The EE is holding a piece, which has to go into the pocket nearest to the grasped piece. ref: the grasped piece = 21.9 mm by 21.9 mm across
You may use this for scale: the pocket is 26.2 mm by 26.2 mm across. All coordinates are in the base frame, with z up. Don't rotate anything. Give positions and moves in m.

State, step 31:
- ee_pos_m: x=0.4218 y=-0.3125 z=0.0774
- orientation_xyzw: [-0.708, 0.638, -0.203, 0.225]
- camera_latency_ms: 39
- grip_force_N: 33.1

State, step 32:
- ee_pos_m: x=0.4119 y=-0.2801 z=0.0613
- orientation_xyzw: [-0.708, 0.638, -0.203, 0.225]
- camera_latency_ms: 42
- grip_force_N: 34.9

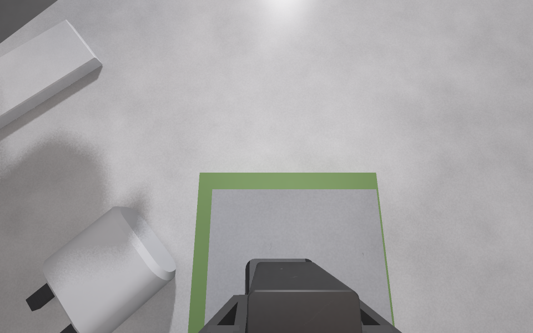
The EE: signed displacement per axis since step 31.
x=-0.0099 y=0.0324 z=-0.0161
